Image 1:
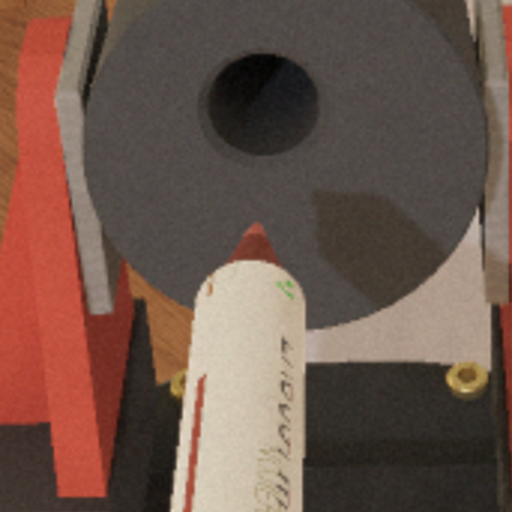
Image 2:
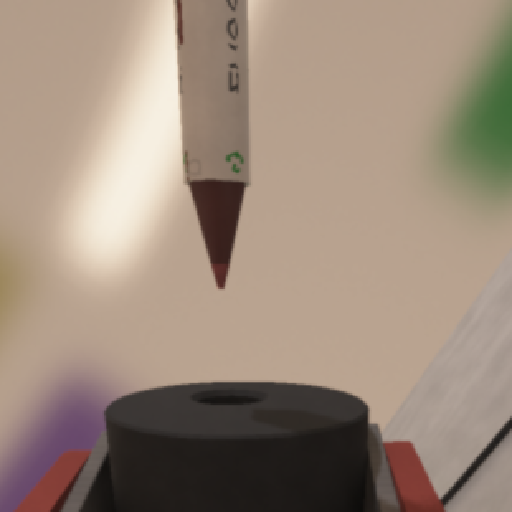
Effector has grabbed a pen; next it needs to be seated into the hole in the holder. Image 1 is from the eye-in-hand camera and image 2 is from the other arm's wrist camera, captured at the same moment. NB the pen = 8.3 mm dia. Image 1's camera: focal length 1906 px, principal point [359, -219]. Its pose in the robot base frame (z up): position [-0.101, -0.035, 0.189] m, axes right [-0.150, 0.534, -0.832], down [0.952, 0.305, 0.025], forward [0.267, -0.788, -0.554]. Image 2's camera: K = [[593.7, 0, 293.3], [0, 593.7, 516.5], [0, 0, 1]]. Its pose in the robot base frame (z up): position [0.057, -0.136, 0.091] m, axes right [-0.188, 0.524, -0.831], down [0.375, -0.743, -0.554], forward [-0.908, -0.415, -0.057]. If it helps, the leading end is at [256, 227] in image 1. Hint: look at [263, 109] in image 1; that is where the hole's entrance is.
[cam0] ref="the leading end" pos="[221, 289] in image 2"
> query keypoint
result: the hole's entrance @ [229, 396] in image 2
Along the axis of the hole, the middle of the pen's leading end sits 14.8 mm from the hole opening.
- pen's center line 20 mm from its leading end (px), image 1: [246, 369]
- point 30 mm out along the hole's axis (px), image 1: [249, 289]
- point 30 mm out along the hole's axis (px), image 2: [221, 160]
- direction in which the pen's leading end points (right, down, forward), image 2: [-0.01, 0.92, 0.39]
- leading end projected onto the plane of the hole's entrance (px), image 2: [225, 401]
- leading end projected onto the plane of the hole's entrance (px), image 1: [262, 144]
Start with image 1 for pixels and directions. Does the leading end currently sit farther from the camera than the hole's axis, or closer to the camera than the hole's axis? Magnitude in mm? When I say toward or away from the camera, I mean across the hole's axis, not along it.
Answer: 3 mm farther
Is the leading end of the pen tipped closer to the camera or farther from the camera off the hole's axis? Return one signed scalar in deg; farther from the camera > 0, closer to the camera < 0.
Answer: 0
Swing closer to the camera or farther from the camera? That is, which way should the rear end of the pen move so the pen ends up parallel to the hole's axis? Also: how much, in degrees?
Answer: 0°
